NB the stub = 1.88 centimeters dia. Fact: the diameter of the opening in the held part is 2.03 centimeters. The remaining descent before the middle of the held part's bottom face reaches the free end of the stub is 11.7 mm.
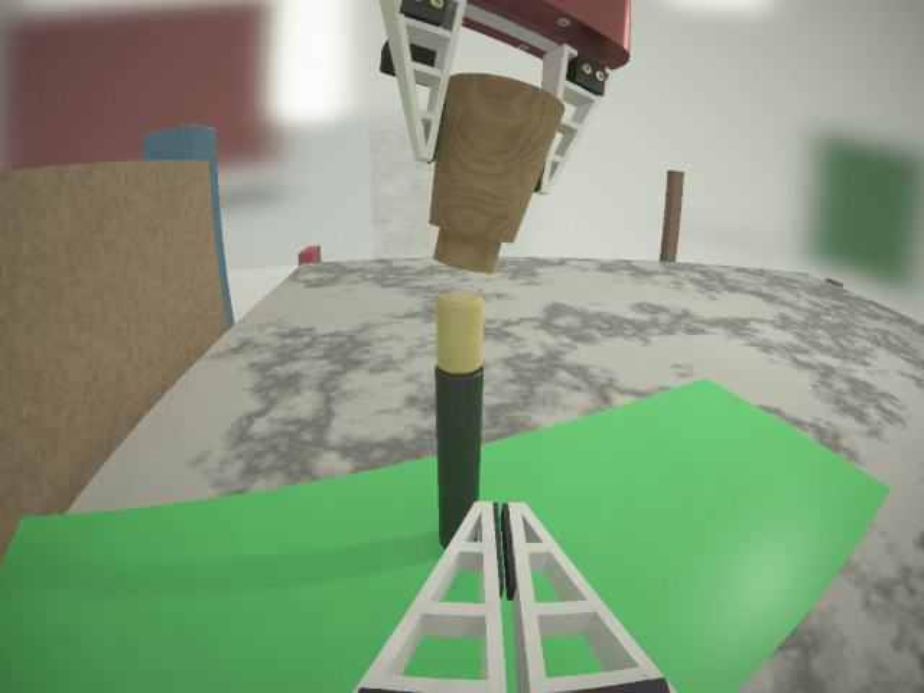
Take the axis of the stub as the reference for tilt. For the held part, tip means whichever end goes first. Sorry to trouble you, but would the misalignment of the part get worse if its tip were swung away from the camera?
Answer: No
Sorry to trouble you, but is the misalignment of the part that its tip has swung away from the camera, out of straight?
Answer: No
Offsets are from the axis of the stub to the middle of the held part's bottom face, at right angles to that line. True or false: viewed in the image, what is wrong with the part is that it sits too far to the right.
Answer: True
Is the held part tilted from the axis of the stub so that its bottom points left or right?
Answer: Left
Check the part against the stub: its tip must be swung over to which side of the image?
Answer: Right
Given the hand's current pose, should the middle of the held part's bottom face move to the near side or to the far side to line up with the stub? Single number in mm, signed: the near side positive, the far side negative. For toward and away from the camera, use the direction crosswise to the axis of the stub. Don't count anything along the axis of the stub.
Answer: 5
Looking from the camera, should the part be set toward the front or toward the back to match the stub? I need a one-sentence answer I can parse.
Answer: It should be set toward the front.
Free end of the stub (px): x=459, y=296
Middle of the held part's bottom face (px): x=463, y=265
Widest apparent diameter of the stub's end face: 38 px
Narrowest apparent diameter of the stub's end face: 10 px
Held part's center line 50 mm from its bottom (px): x=493, y=143
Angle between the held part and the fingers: 11°
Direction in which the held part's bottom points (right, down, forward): [-0.23, 0.92, 0.31]
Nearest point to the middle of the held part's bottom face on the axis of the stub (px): x=460, y=267
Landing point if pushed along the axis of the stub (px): x=463, y=293
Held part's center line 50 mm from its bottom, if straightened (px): x=464, y=138
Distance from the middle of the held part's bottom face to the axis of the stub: 5 mm
